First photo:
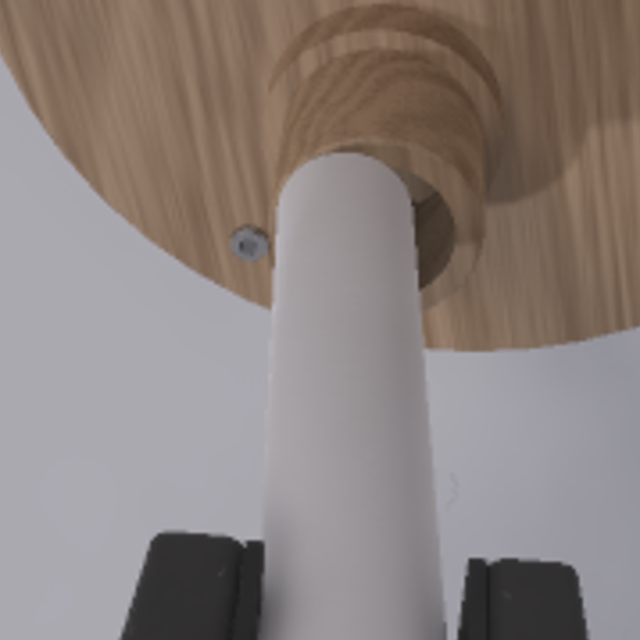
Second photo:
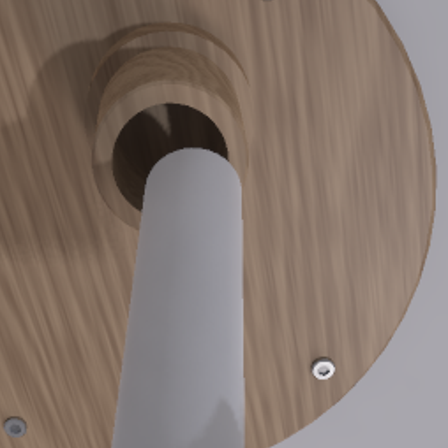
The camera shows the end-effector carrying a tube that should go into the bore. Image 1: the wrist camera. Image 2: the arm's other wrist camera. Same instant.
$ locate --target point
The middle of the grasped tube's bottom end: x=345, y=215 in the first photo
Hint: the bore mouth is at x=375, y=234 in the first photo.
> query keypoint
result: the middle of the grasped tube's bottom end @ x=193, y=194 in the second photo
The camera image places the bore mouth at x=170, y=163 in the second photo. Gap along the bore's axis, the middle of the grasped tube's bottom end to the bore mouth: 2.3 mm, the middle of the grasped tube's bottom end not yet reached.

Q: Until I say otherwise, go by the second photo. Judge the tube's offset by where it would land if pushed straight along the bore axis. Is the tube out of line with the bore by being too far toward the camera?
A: No
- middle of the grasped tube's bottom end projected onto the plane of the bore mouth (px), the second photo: x=192, y=187
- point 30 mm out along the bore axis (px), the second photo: x=171, y=258

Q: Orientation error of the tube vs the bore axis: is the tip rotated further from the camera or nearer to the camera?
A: nearer

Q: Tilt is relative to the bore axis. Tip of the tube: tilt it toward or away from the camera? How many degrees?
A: Away, 8°
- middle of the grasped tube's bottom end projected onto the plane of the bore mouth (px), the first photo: x=346, y=202
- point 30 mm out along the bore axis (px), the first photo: x=361, y=428

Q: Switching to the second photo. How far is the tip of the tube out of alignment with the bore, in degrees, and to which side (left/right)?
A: 3 degrees, right

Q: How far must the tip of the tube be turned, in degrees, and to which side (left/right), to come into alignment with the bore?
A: 3 degrees, left
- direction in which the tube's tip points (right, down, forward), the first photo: [-0.07, -0.58, 0.81]
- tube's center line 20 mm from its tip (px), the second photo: x=188, y=278
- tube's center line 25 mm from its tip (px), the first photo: x=347, y=342

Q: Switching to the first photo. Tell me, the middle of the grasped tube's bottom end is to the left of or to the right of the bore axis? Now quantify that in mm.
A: 3.0 mm left

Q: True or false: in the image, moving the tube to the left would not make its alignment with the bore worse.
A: False
